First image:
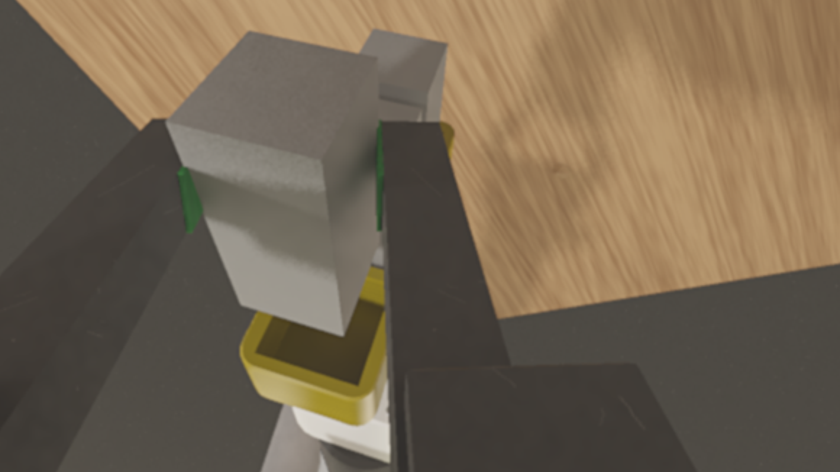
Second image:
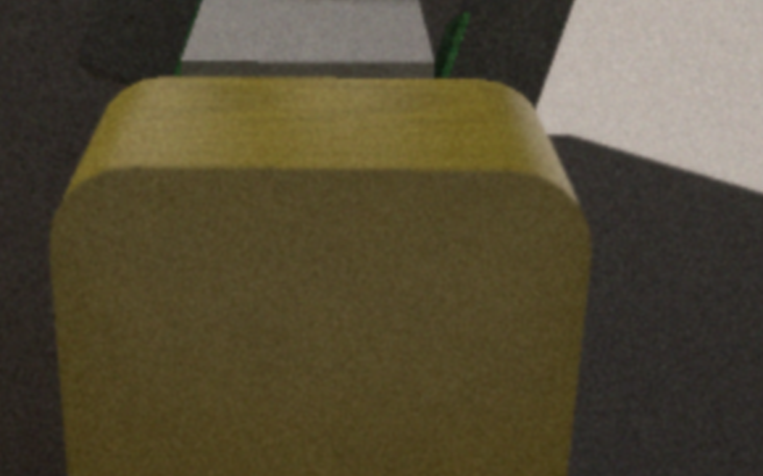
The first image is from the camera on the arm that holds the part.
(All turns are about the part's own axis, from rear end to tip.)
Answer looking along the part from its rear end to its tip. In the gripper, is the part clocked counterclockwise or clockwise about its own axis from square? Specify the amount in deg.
Clockwise, 19°
